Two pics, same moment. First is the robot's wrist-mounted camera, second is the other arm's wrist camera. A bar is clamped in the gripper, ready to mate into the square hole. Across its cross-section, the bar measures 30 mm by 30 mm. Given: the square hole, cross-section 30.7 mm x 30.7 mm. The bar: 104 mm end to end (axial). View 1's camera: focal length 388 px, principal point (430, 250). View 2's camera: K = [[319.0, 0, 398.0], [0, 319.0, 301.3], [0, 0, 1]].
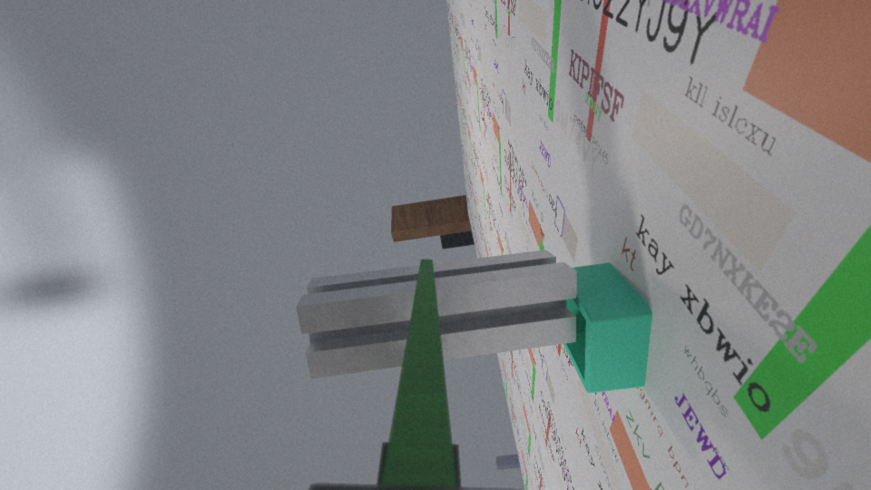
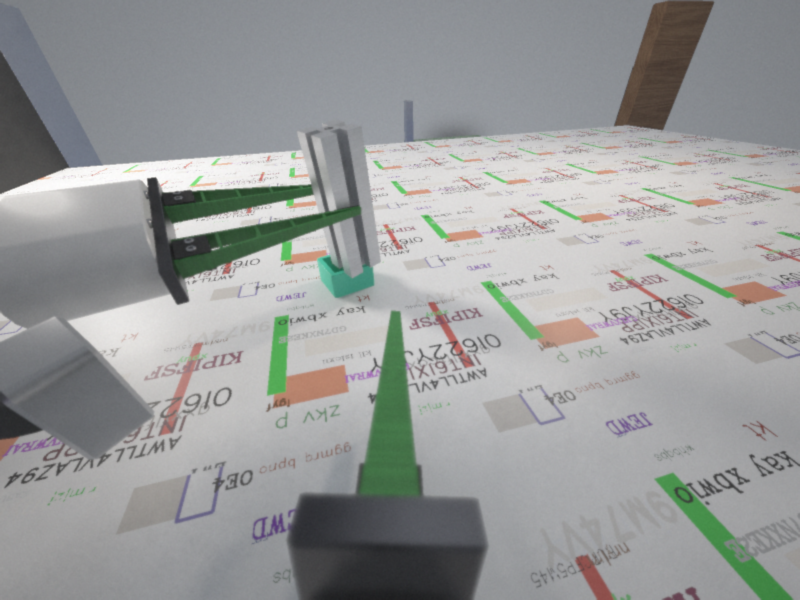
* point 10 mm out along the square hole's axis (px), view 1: (548, 331)
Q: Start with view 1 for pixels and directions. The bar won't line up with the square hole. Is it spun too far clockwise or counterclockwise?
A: It's spun 9° too far counterclockwise.
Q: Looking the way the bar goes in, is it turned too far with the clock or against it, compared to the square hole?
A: Against it
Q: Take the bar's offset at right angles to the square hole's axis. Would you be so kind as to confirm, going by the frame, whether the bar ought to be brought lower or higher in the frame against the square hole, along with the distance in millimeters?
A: Lower, 15.3 mm
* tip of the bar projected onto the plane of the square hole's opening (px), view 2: (356, 266)
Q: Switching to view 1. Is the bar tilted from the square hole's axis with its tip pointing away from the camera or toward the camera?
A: away
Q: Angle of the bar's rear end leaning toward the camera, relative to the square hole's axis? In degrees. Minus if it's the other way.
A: 8
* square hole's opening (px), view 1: (572, 328)
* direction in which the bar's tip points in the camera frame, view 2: [0.08, 0.73, 0.67]
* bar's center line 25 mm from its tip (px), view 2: (351, 237)
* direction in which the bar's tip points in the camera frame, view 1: [0.99, -0.12, 0.07]
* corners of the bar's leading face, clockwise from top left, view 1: (545, 249), (576, 270), (575, 341), (546, 310)
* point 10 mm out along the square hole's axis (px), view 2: (342, 250)
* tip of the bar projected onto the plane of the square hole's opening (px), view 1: (568, 291)
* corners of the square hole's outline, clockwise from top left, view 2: (321, 258), (352, 250), (367, 263), (334, 273)
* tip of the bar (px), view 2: (356, 262)
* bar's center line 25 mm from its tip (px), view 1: (502, 300)
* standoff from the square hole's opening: 3.4 mm
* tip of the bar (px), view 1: (559, 292)
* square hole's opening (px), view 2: (344, 260)
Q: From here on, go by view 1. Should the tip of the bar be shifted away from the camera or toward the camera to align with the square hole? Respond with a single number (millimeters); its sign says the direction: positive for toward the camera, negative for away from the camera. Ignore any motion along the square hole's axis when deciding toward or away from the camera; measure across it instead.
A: -4.9
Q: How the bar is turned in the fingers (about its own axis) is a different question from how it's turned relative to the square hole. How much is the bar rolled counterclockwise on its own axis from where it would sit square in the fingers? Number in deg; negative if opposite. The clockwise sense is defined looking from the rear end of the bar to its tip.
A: 10
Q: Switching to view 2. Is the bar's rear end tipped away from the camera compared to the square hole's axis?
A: no
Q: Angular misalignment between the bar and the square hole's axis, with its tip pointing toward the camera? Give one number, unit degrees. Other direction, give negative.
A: -6
